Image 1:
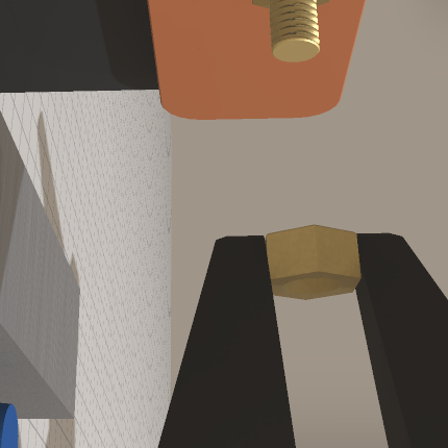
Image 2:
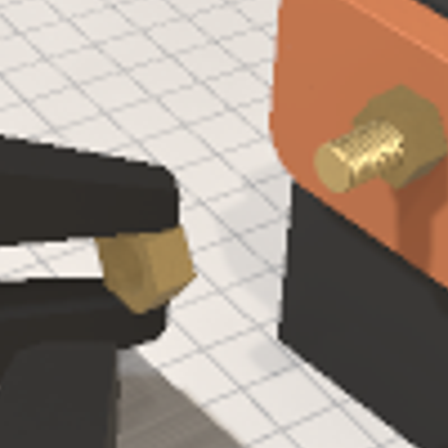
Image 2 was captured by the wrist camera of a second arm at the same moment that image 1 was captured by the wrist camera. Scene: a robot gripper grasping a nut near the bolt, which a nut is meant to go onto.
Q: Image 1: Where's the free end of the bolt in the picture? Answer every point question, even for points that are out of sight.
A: [295, 51]

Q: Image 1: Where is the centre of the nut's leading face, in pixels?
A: [308, 240]

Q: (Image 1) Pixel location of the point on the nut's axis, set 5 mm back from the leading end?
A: [310, 273]

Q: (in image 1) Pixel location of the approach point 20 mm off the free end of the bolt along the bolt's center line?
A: [303, 168]

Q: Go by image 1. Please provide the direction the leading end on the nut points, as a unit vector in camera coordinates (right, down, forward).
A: [-0.02, -0.90, 0.44]

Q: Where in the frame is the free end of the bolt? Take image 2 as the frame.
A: [331, 169]

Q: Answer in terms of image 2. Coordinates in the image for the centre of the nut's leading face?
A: [164, 247]

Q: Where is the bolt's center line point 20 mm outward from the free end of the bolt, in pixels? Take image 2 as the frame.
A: [230, 219]

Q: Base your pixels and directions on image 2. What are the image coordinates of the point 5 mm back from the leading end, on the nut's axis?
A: [135, 260]

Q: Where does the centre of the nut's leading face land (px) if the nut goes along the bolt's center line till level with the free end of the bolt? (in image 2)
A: [328, 167]

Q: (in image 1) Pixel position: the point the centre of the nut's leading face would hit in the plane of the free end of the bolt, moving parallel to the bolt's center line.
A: [296, 49]

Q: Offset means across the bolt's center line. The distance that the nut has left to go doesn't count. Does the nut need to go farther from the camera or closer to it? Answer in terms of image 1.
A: Farther from the camera, by 0.7 mm.

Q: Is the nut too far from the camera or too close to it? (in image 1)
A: Too close to the camera, by 0.7 mm.

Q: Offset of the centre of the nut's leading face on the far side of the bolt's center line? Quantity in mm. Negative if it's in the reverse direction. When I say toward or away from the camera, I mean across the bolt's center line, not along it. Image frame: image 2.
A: +0.5
